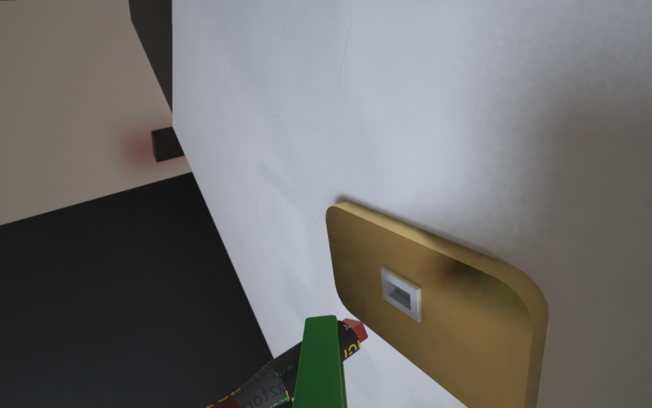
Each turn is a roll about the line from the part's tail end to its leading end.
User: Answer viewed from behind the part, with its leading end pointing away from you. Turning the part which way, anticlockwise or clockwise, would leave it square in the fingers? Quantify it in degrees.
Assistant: Clockwise, 24.3°
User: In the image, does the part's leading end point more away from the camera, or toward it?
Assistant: Away
